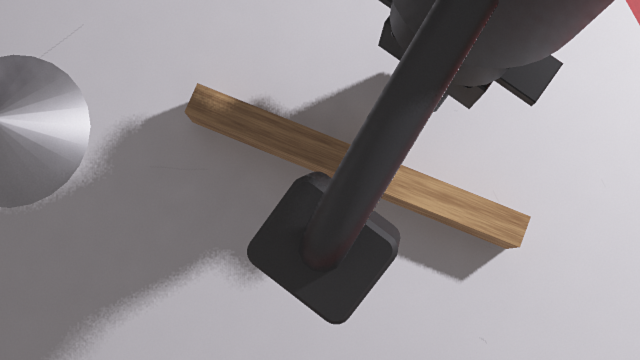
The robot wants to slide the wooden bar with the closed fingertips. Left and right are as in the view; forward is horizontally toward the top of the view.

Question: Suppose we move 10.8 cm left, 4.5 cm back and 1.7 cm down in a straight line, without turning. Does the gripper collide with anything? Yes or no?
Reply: Yes
